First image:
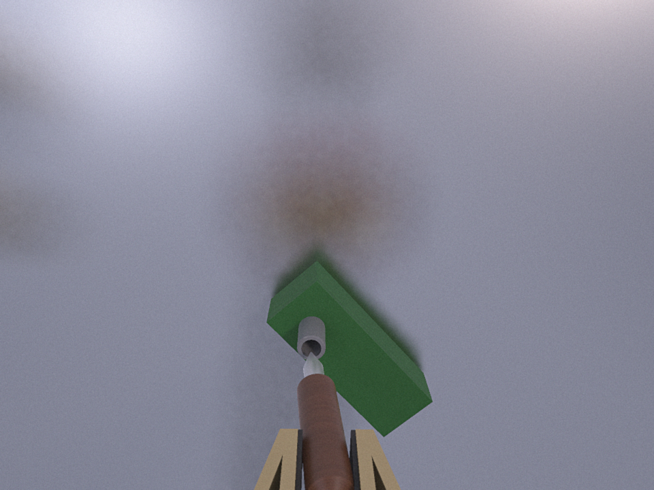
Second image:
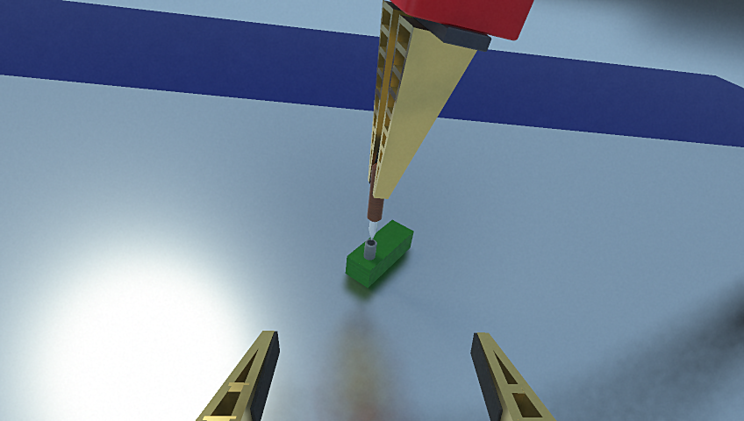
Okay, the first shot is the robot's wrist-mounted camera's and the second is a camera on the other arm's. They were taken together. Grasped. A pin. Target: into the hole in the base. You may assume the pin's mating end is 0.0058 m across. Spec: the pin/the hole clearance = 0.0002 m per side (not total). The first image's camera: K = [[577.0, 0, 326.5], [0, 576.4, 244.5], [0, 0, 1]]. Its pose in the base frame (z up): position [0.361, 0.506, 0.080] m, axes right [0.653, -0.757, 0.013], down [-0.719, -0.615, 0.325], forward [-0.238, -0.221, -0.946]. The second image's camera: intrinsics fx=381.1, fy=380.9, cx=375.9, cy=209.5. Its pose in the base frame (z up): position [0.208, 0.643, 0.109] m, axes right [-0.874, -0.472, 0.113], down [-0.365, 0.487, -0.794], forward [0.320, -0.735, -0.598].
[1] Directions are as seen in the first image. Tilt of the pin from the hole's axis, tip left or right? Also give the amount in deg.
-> left, 5°
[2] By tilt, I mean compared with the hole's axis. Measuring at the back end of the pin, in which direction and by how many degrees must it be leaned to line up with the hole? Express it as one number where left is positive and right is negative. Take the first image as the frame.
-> +5°
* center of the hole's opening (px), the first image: (311, 348)
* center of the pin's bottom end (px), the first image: (311, 353)
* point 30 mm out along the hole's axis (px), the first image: (309, 405)
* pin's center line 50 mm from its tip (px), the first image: (326, 466)
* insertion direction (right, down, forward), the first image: [-0.01, -0.33, 0.95]
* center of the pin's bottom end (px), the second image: (371, 239)
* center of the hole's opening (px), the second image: (371, 242)
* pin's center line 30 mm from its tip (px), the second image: (375, 205)
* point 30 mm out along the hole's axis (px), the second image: (375, 210)
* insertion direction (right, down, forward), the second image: [-0.11, 0.79, 0.60]
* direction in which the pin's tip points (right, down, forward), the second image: [-0.10, 0.84, 0.53]
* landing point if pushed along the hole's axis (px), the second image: (371, 242)
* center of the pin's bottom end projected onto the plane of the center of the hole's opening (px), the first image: (311, 348)
